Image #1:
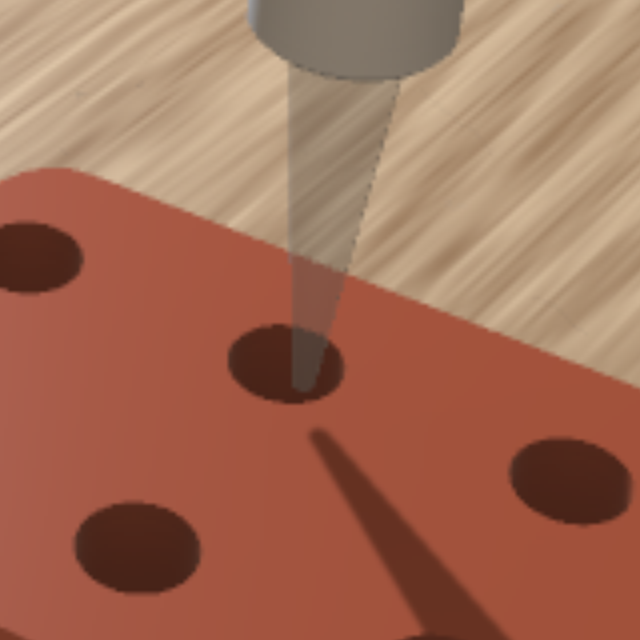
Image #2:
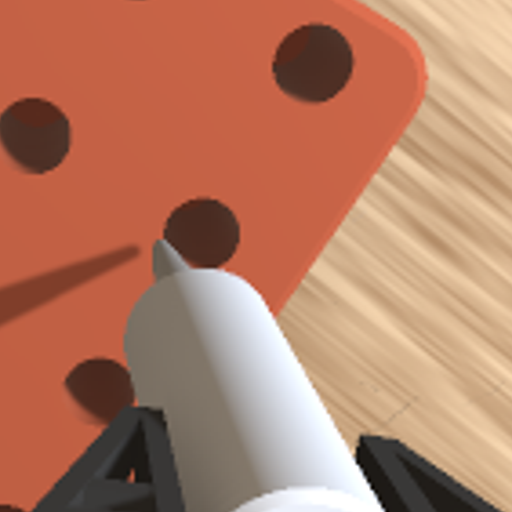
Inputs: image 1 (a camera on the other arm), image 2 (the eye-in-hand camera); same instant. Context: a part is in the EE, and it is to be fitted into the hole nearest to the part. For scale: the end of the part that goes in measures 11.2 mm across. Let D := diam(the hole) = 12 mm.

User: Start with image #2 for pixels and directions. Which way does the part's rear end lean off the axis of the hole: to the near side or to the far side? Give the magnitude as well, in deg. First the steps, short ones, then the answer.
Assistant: If it were straight, the part would be seen about 15° from end-on
It's seen about 18° from end-on
Its rear end leans 18 - 15 = 3° to the far side, so its tip points to the near side
Final answer: far side, 3 degrees
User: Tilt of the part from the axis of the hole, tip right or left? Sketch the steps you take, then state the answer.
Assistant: Tip at [160, 246]
50 mm back along its center line: [206, 360]
If it were straight, that would be at [185, 351]
The difference has a component of 18.1 px right
At about 8.19 px/mm, that's 18.1 / 8.19 = 2.2 mm
Its rear end leans asin(2.2 / 50) = 3° that way, so its tip points left
Final answer: left
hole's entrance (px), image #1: [286, 363]
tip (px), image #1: [303, 384]
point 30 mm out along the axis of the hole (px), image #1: [312, 128]
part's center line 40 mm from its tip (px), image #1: [349, 43]
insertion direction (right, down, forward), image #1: [0.00, 0.81, 0.59]
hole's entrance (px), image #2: [201, 235]
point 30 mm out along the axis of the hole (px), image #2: [220, 290]
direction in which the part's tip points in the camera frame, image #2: [0.00, -0.35, 0.94]
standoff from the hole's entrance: 3.2 mm
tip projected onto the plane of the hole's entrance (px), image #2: [159, 241]
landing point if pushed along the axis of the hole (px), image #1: [300, 408]
